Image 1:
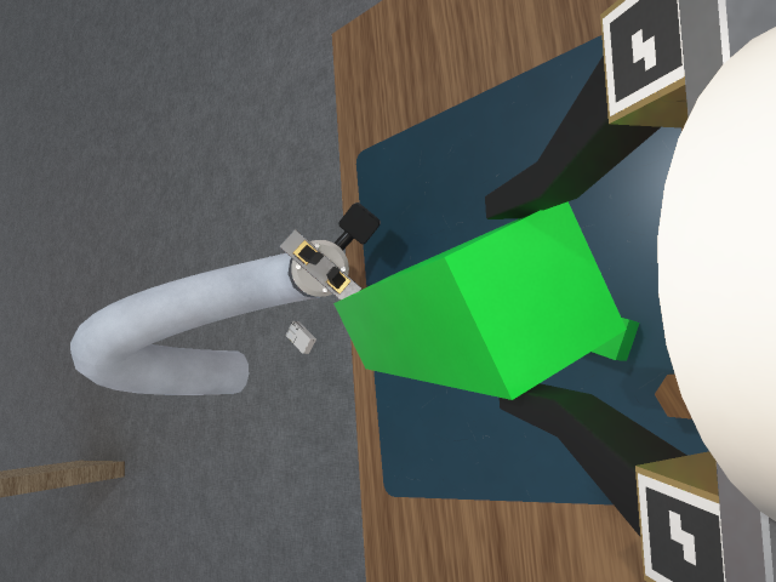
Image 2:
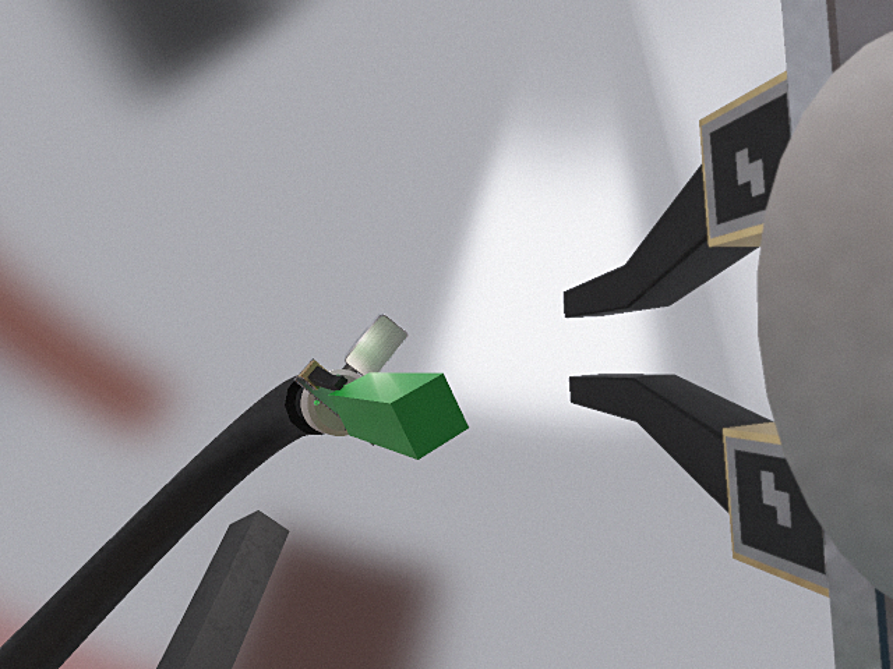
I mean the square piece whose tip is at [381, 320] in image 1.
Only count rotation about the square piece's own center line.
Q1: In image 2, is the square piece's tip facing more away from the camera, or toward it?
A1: toward
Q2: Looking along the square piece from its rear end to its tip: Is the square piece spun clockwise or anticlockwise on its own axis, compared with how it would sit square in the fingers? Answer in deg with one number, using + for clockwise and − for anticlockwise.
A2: -22
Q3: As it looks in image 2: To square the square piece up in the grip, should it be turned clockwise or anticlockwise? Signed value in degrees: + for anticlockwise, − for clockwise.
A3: 22
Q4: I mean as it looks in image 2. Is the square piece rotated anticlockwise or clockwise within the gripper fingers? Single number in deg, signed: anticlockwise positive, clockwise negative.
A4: -22
